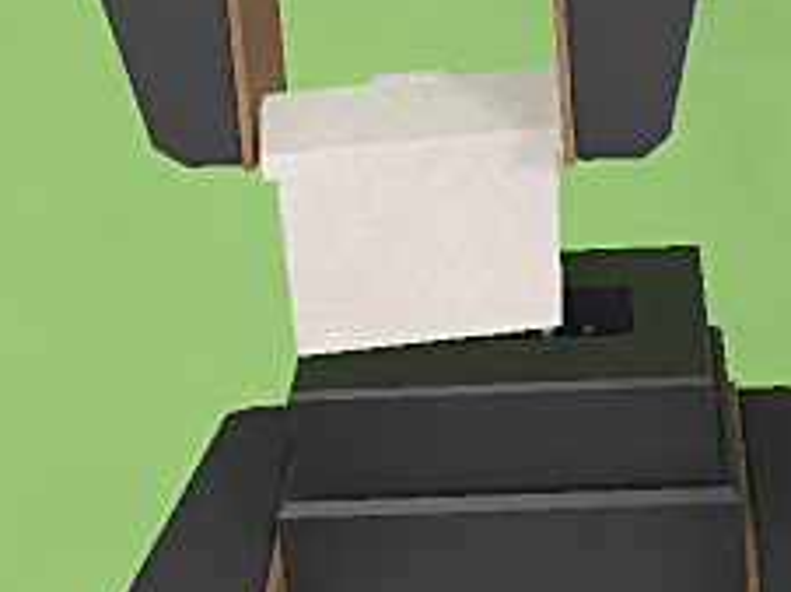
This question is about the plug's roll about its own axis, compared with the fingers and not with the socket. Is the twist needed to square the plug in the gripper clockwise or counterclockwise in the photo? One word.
clockwise
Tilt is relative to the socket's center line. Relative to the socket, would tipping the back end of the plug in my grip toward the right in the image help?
No
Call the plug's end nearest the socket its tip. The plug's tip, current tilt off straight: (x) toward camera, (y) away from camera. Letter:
y
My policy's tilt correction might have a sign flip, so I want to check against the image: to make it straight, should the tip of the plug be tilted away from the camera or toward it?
The tip should be tilted toward the camera.
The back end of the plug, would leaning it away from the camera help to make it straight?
Yes
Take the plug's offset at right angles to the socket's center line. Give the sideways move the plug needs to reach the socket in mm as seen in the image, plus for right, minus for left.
+5.4 mm
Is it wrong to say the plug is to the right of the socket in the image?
Yes
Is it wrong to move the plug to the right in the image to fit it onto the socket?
No
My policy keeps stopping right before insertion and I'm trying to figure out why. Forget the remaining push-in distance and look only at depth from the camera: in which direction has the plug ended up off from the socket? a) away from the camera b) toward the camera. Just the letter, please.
b
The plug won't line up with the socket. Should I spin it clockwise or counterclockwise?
Spin it 9.0° clockwise.
